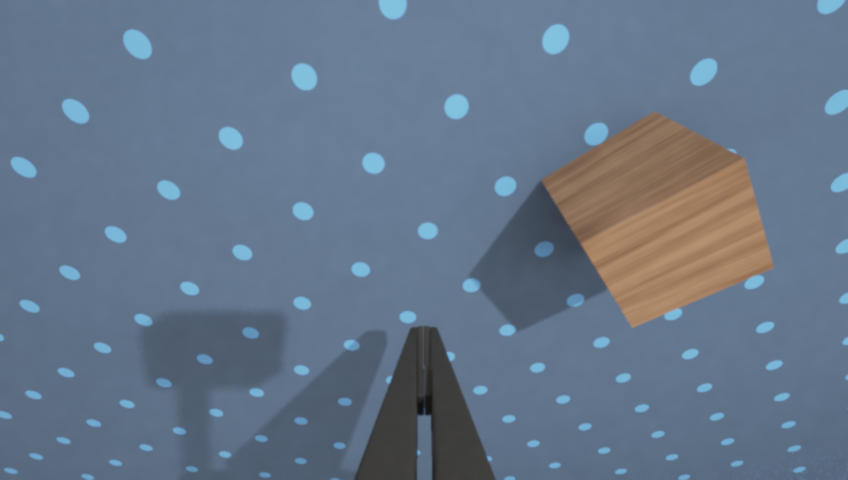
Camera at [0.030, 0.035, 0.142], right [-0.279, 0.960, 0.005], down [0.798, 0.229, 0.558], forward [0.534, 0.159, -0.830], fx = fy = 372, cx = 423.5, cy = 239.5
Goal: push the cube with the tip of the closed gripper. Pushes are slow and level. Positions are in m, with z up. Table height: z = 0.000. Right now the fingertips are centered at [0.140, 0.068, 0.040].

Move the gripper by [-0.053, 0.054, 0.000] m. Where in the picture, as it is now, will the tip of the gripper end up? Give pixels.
[616, 263]

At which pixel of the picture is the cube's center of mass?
[643, 218]

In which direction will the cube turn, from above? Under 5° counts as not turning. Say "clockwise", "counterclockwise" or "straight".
straight

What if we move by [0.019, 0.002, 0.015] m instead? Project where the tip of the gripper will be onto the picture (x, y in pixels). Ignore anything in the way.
[416, 395]

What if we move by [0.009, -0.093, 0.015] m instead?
[153, 336]

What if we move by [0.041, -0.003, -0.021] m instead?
[395, 355]

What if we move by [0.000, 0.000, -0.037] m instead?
[422, 276]

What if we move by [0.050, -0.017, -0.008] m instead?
[361, 384]
